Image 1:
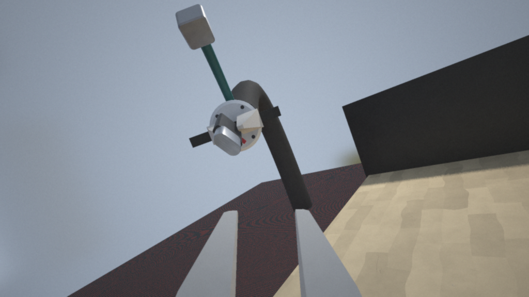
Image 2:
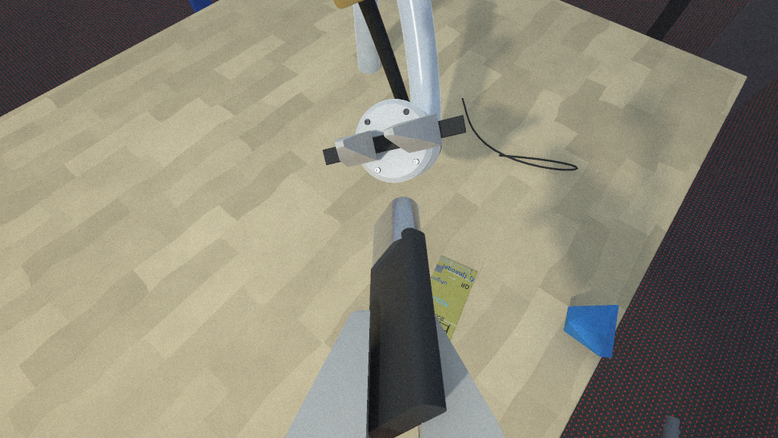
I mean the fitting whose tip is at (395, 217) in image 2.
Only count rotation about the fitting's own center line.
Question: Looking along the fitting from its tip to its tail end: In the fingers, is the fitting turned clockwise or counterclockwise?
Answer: counterclockwise
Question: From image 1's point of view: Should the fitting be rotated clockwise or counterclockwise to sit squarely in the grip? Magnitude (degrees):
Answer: 30.6° clockwise
